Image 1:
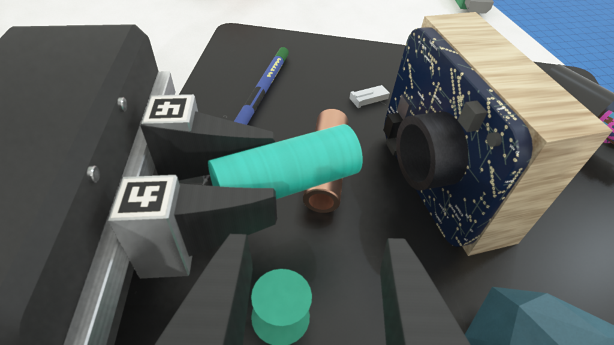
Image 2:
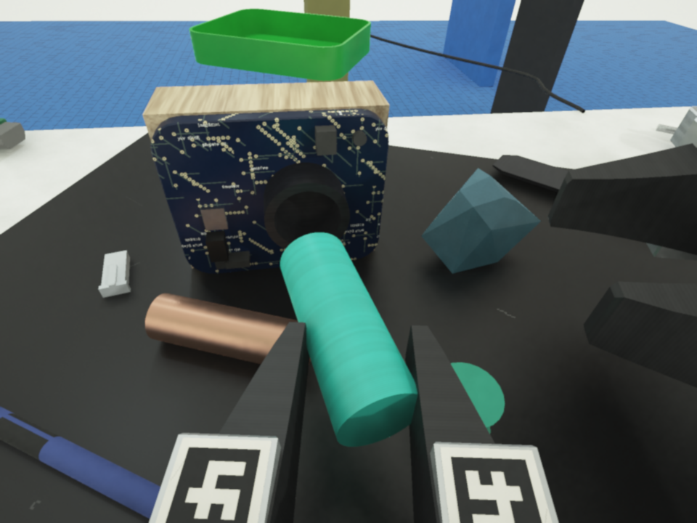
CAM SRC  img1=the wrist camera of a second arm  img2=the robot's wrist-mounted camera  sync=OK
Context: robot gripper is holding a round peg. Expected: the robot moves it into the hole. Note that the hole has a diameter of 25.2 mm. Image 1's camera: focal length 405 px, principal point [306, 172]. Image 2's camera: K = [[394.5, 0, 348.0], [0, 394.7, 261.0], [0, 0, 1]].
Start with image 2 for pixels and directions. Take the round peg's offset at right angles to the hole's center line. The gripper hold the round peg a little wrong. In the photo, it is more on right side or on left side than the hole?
Left side

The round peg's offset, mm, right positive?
-0.7 mm

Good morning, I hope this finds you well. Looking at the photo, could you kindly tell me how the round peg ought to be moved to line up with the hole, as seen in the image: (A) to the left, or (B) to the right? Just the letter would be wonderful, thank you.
B

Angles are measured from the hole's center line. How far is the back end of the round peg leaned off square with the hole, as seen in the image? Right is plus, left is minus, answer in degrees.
9°

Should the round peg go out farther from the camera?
Yes

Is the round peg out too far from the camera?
No
